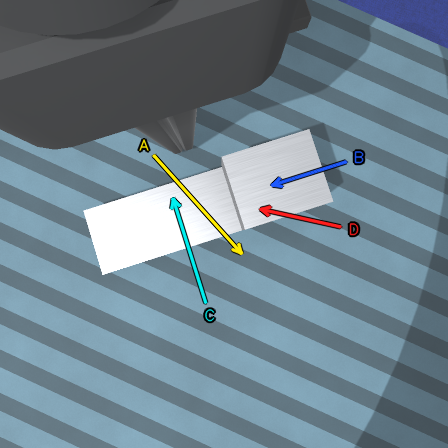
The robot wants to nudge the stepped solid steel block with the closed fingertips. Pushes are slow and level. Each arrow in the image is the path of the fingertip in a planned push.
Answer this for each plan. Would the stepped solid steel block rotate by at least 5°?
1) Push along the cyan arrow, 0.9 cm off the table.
Yes.
